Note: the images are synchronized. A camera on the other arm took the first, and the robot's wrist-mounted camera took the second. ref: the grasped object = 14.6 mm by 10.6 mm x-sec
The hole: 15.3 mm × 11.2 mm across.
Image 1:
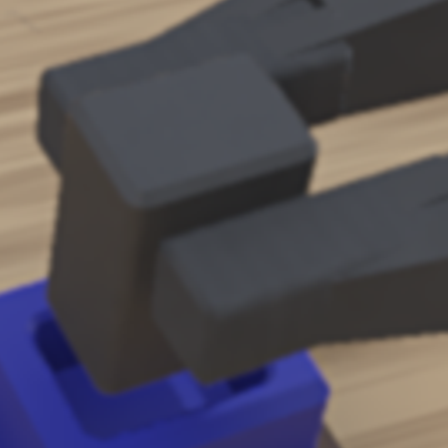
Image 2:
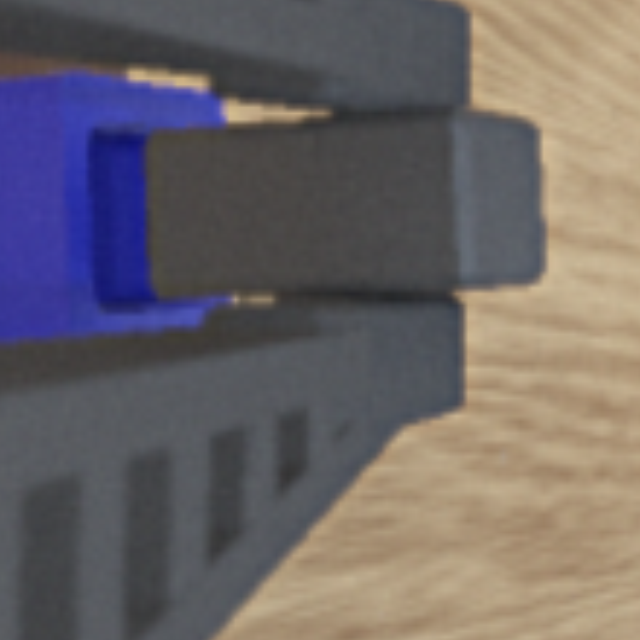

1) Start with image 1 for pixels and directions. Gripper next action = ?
It's lined up and straight, so guide it straight in.
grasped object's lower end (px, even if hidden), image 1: (158, 320)
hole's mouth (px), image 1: (150, 348)
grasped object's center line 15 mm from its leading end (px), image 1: (183, 182)
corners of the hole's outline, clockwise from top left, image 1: (26, 322), (204, 265), (276, 376), (91, 439)
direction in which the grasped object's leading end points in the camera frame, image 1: [-0.07, 0.77, 0.63]
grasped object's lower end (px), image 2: (195, 215)
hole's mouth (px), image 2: (154, 217)
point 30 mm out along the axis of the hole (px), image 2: (604, 194)
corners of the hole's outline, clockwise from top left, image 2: (91, 127), (204, 137), (211, 298), (97, 307)
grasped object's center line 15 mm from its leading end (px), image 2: (412, 204)
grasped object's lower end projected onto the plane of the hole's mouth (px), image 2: (152, 217)
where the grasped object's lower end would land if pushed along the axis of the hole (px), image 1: (153, 347)
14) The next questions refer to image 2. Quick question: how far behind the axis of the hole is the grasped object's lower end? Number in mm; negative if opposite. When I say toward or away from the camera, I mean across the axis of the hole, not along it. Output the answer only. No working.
-0.3
